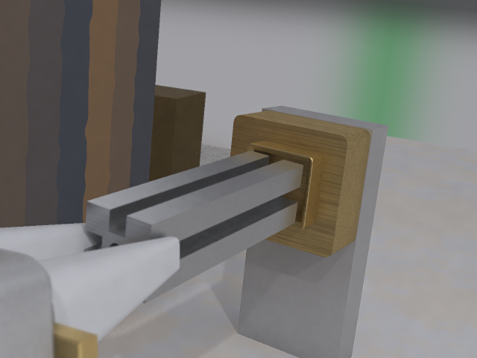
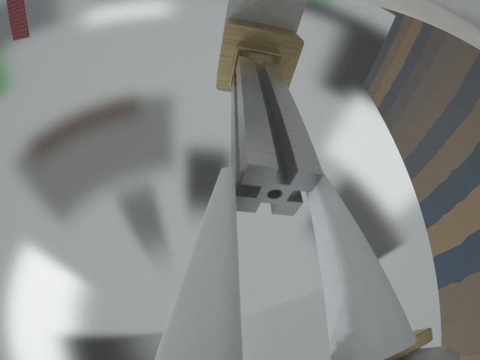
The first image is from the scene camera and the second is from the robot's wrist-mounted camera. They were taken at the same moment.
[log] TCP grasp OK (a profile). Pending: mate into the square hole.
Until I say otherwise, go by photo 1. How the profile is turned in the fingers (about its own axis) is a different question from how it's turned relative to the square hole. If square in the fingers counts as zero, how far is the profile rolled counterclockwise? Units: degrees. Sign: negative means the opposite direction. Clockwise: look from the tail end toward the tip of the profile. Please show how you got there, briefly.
Across its tip, its midline runs from (268, 214) to (276, 157)
Square in the fingers, that would run from (272, 215) to (272, 156)
So it's rolled about 9° clockwise
Answer: -9
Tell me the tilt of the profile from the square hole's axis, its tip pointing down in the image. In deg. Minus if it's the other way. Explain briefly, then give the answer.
Tip at (272, 186)
50 mm back along its center line: (217, 209)
If it were straight, that would be at (216, 205)
The difference has a component of 4.0 px down in the image
At about 2.29 px/mm, that's 4.0 / 2.29 = 1.7 mm
Its tail end leans asin(1.7 / 50) = 2° that way, so its tip points up in the image
Answer: -2
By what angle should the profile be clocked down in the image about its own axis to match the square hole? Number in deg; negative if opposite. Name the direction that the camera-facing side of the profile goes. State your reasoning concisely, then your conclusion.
Across its tip, its midline runs from (268, 214) to (276, 157)
Matched to the square hole, that would run from (269, 215) to (275, 157)
So it's rolled about 2° down in the image
Answer: -2
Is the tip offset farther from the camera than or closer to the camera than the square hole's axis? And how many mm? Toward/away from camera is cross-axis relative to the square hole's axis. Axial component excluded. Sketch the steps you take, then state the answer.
Photo 1: tip at (272, 186), square hole at (275, 186)
Photo 2: tip at (253, 76), square hole at (255, 71)
Let g be the gap along the axis, d the offset away from photo 1's camera, and s the offset downward in photo 1
s ≈ -0.3 mm
In photo 1 it looks 1.3 mm out along the axis: 0.52 g + 0.86 d = 1.3
In photo 2 it looks -2.7 mm across the axis (right is positive): 1.0 d - 0.08 s = -2.7
Solving: g = 7.0 mm, d = -2.7 mm
Answer: 2.7 mm closer
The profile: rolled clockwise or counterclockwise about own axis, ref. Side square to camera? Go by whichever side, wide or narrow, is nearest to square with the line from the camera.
clockwise
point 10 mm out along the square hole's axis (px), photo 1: (265, 189)
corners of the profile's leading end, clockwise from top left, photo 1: (250, 150), (303, 165), (294, 223), (243, 206)
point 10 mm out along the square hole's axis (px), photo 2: (256, 76)
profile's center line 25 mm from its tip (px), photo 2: (256, 90)
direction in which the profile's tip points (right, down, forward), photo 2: [-0.03, -0.76, 0.64]
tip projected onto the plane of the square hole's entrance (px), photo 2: (252, 73)
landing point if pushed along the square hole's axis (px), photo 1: (279, 184)
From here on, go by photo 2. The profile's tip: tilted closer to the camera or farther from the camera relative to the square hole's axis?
farther
